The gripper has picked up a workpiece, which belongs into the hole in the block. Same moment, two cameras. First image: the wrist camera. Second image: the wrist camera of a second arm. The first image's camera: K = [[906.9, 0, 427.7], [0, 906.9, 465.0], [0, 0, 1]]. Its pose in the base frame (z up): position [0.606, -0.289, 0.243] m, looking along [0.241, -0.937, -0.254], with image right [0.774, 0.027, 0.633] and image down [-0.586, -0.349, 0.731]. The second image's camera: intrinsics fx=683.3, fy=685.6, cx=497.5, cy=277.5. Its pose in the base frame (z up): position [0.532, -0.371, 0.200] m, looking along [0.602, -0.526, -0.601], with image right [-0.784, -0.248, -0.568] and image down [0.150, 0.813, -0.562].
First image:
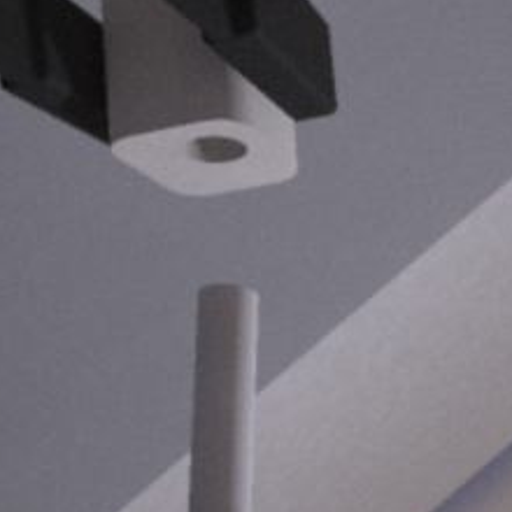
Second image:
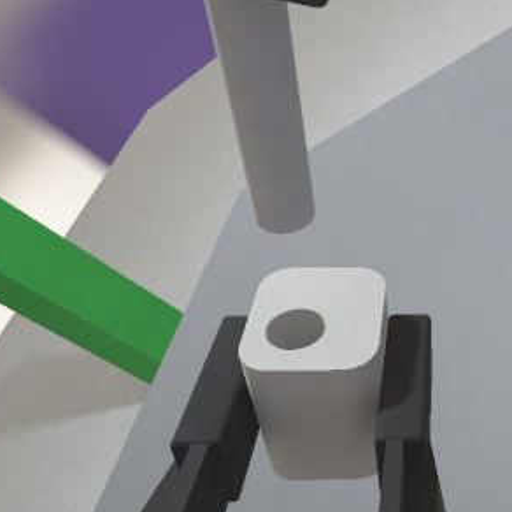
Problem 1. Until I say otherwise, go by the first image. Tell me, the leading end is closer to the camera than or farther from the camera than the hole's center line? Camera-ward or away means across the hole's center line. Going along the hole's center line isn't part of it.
farther

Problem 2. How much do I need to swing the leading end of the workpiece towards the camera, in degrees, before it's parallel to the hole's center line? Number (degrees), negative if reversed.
6

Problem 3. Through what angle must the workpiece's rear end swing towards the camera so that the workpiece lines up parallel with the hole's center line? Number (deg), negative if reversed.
-6

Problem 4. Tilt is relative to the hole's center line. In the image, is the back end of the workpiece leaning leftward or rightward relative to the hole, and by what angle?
Leftward, 6°
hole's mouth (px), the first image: x=214, y=150
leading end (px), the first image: x=228, y=294
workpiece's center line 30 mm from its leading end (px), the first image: x=222, y=452
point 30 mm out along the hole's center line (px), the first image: x=226, y=311
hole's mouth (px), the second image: x=295, y=328
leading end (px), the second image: x=284, y=212
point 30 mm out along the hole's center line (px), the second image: x=270, y=205
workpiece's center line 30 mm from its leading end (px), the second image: x=258, y=66
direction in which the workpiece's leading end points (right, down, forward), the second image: [-0.10, 0.67, 0.74]
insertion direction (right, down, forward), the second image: [-0.04, 0.77, 0.64]
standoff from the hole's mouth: 26 mm
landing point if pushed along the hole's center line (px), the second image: x=304, y=316
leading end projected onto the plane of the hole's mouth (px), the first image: x=218, y=158

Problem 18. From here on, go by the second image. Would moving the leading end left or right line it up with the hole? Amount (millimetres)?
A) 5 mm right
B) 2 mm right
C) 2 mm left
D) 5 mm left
C
